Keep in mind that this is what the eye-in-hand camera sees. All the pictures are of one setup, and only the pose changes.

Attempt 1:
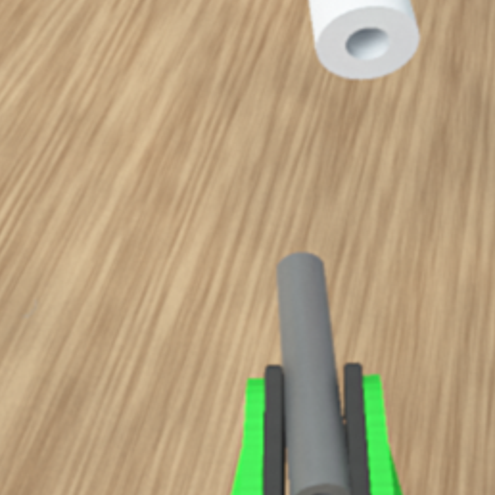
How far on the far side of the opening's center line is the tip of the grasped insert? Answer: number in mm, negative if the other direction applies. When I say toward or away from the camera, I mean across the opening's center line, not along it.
+13.4
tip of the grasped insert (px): (300, 269)

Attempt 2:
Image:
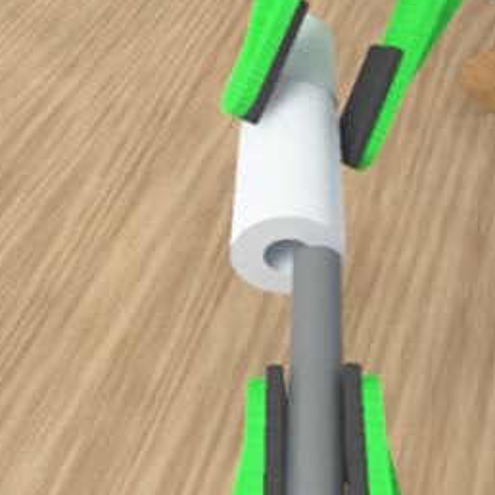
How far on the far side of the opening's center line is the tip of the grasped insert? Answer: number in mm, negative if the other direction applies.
-0.5
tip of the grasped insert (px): (317, 259)

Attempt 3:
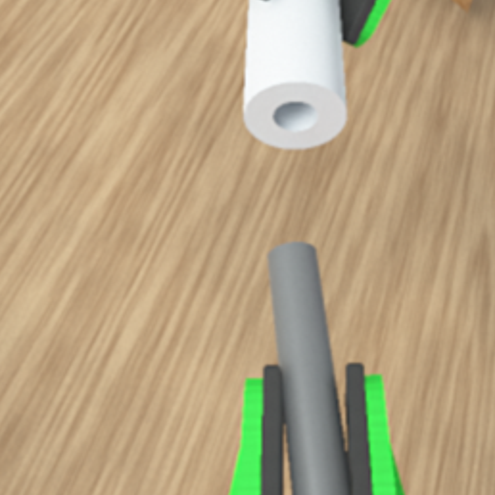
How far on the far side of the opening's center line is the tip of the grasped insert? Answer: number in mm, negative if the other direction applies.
+1.2
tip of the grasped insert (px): (291, 254)

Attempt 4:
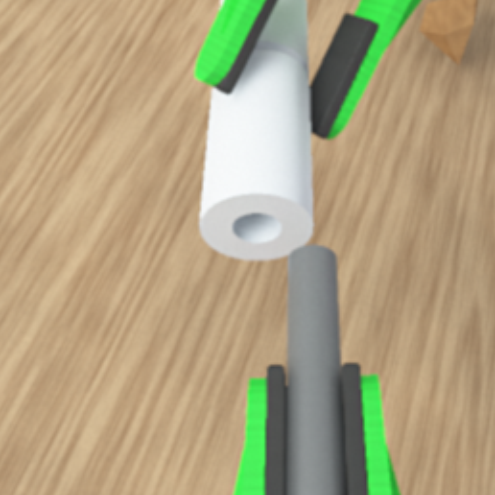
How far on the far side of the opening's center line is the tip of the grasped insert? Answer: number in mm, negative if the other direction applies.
0.0
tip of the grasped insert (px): (312, 259)

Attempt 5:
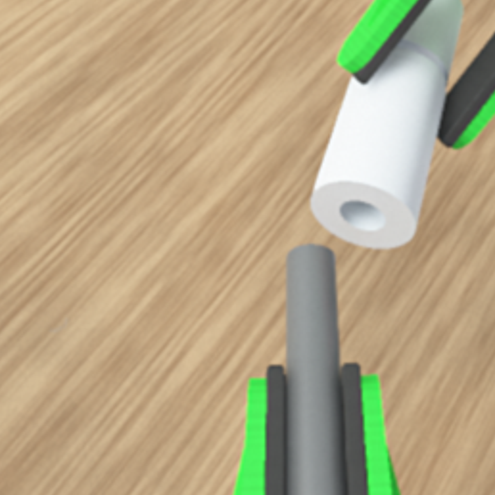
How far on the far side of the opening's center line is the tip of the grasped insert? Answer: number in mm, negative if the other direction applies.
-3.3
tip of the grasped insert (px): (310, 258)

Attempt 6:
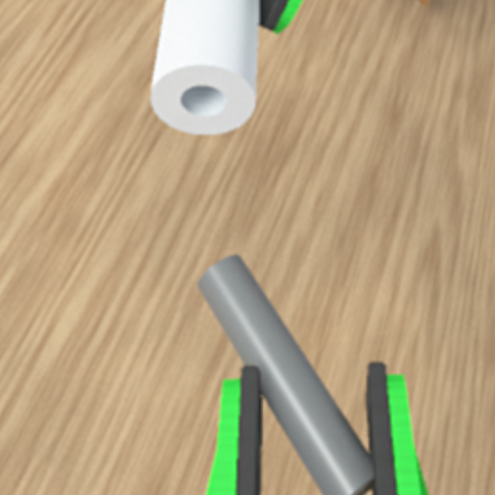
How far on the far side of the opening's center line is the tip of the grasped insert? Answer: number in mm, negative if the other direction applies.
+3.6
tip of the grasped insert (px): (219, 272)

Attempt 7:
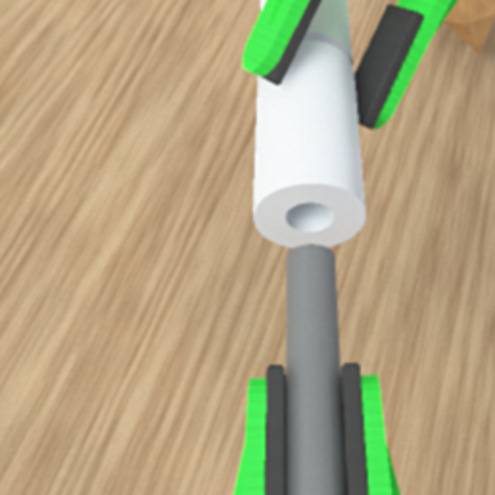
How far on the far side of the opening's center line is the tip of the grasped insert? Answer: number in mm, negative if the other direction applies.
0.0
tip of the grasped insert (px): (310, 258)

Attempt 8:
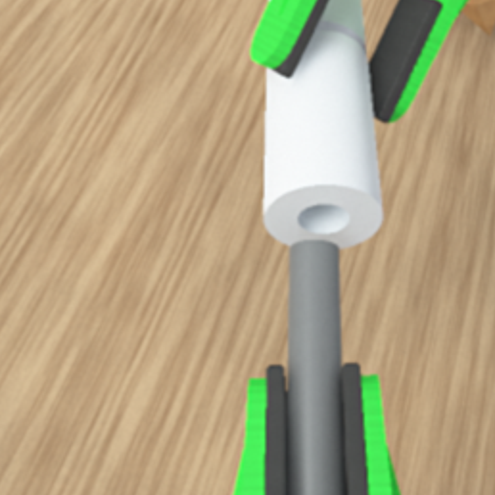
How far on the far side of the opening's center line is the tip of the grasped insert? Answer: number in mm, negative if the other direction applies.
+2.7
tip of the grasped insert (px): (314, 249)
